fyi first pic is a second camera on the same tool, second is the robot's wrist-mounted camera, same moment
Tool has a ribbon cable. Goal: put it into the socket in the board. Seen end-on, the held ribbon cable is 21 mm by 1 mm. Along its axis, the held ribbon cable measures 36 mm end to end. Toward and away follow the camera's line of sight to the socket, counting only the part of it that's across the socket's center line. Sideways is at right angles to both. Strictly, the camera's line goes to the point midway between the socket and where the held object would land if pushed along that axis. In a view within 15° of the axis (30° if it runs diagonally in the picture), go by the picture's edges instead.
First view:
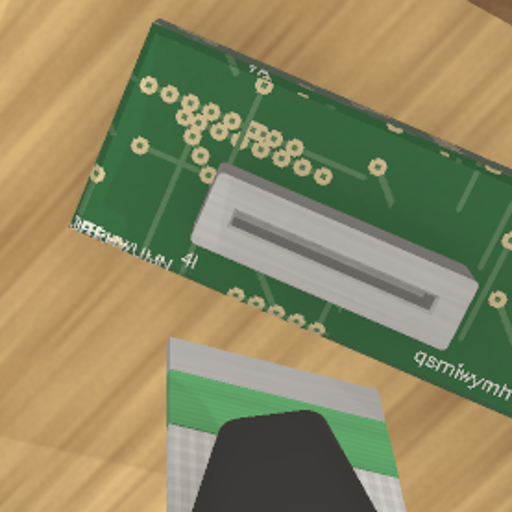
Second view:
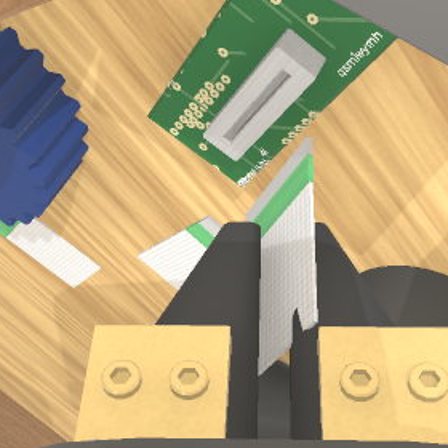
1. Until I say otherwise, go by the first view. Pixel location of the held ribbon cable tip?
[274, 367]
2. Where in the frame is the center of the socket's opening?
[333, 262]
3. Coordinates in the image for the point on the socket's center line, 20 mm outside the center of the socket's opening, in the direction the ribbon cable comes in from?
[353, 341]
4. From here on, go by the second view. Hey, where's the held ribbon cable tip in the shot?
[277, 178]
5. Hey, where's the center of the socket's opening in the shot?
[254, 109]
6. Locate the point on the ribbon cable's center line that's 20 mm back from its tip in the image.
[276, 271]
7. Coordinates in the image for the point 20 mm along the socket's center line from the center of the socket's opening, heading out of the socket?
[204, 190]
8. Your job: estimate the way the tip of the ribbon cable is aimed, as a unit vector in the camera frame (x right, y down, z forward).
[0.02, -0.79, 0.61]
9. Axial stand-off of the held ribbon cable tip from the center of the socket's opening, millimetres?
7.1 mm
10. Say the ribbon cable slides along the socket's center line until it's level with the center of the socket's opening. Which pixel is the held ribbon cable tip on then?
[292, 150]
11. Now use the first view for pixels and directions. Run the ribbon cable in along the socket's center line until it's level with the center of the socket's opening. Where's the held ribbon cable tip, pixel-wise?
[272, 337]
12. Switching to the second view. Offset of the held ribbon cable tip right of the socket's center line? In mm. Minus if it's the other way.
9.2
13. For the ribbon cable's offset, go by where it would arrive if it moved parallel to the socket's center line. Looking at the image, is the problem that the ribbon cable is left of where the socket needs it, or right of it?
It's right of it.
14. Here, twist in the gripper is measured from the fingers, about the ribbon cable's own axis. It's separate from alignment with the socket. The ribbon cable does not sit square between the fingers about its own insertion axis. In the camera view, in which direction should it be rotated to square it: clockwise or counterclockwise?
Counterclockwise
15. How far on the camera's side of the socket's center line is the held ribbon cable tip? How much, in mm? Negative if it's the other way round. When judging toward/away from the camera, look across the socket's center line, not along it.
-3.8
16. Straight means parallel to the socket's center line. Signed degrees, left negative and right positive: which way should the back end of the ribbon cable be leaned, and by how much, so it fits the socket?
-19°
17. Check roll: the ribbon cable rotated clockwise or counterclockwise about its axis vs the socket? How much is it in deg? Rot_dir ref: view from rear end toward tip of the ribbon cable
3 deg counterclockwise
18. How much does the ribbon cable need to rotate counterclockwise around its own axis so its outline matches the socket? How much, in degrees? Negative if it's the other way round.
-3
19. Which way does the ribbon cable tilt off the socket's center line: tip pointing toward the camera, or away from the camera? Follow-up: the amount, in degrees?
10 deg away
